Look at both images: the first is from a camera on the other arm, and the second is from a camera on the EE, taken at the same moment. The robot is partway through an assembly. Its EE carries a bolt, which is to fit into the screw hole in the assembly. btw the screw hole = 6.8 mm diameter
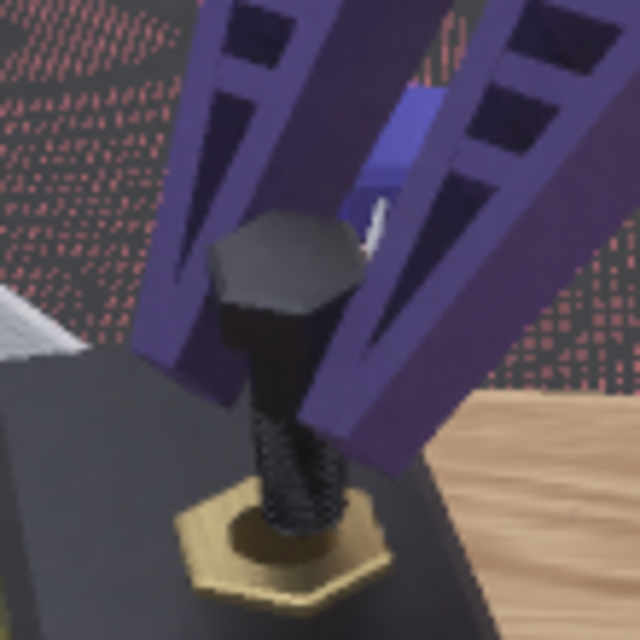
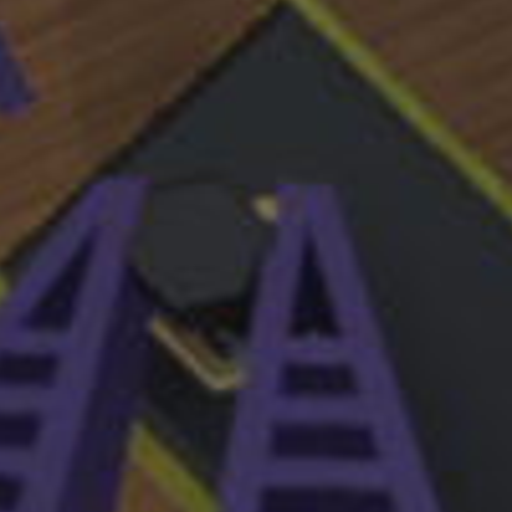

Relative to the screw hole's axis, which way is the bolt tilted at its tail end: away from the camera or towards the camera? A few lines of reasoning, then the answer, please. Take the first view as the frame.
Tip at (304, 508)
20 mm back along its center line: (288, 274)
If it were straight, that would be at (303, 248)
The difference has a component of 23.0 px towards the camera
At about 7.91 px/mm, that's 23.0 / 7.91 = 2.9 mm
Its tail end leans asin(2.9 / 20) = 8° that way, so its tip points away from the camera
Answer: Towards
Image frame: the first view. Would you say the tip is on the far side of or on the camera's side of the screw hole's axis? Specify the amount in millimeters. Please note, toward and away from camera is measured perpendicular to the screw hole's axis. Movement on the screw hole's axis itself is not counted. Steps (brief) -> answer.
Tip at (304, 508), screw hole at (282, 533)
Gap along the axis ≈ 0.6 mm
Pushed straight in, it lands at (304, 515)
Its miss has a component of 17.3 px away from the camera
Scale that way ≈ 8.71 px/mm
Offset = 17.3 / 8.71 = 2.0 mm
Answer: Far side, 2.0 mm
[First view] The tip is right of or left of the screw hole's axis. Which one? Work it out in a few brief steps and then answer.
Tip at (304, 508), screw hole at (282, 533)
Gap along the axis ≈ 0.6 mm
Pushed straight in, it lands at (304, 515)
Its miss has a component of 22.4 px right
Scale that way ≈ 14.95 px/mm
Offset = 22.4 / 14.95 = 1.5 mm
Answer: Right
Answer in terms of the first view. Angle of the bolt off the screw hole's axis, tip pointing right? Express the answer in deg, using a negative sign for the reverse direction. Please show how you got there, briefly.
Tip at (304, 508)
20 mm back along its center line: (288, 274)
If it were straight, that would be at (303, 248)
The difference has a component of 15.1 px left
At about 16.15 px/mm, that's 15.1 / 16.15 = 0.9 mm
Its tail end leans asin(0.9 / 20) = 3° that way, so its tip points right
Answer: 3
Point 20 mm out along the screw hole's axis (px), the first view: (279, 272)
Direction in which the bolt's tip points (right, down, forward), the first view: [0.01, 0.64, 0.77]
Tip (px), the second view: (238, 323)
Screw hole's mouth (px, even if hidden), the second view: (240, 291)
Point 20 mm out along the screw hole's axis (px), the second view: (214, 257)
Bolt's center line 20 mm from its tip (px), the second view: (199, 249)
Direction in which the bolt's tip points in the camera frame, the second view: [0.01, 0.48, 0.87]
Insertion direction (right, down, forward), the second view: [-0.04, 0.35, 0.94]
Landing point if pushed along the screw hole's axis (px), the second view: (238, 324)
